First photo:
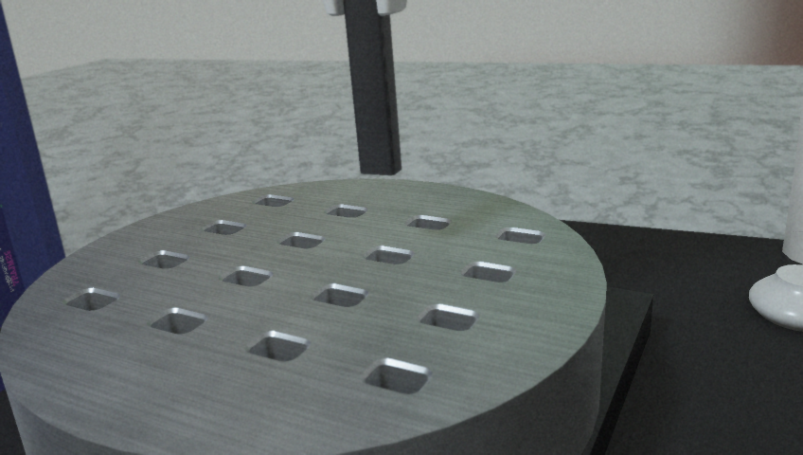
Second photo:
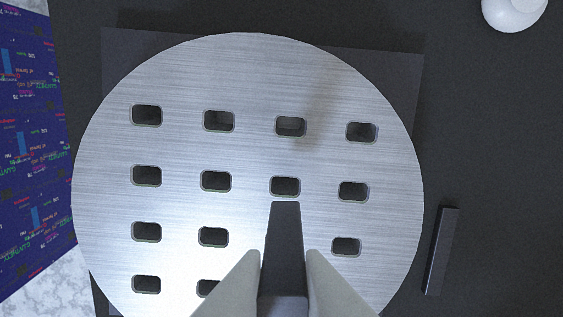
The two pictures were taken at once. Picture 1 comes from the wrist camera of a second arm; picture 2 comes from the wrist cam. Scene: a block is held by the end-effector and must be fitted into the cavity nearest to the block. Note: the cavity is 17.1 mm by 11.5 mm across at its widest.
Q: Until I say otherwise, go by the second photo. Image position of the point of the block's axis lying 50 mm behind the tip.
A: [284, 259]

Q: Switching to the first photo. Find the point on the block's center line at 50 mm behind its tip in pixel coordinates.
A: [369, 35]

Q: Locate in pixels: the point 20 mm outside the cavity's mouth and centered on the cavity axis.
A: [385, 207]

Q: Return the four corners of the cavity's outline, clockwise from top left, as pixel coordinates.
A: [362, 257], [376, 246], [414, 252], [400, 264]

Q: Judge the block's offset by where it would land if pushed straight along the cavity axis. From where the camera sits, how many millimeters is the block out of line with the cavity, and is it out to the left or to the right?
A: 0.7 mm, to the left

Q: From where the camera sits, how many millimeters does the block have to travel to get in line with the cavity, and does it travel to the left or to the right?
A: 0.7 mm, to the right

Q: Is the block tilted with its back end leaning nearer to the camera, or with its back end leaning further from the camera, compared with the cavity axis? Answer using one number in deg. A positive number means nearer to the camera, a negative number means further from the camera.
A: -0.6

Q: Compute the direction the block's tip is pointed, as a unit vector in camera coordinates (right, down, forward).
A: [0.07, 0.93, 0.37]

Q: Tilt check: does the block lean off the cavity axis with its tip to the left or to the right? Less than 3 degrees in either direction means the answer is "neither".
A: neither

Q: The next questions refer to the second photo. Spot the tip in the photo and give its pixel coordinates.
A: [285, 209]

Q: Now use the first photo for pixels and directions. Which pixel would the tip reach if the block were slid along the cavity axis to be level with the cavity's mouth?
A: [386, 256]

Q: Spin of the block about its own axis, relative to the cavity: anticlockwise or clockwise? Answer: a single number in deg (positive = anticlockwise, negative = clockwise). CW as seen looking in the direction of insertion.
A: 4.7

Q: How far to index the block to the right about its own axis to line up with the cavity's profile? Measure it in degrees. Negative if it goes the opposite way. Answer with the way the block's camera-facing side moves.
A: -4.7

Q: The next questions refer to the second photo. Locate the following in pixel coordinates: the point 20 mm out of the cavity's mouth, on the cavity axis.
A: [285, 197]

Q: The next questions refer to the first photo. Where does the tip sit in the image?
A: [381, 171]

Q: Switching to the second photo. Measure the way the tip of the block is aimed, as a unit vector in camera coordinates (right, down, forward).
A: [0.02, -0.21, 0.98]

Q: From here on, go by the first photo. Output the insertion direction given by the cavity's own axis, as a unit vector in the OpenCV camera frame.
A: [0.05, 0.92, 0.38]

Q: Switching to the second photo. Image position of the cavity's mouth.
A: [285, 186]

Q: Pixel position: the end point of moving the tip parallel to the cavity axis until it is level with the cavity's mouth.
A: [284, 188]

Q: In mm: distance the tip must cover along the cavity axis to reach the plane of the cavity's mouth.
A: 35.0 mm

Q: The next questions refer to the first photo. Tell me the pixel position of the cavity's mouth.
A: [388, 254]

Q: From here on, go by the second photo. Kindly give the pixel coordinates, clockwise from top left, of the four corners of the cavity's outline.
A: [271, 176], [299, 178], [298, 196], [270, 194]

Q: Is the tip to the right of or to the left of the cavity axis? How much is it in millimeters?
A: Left, 0.2 mm
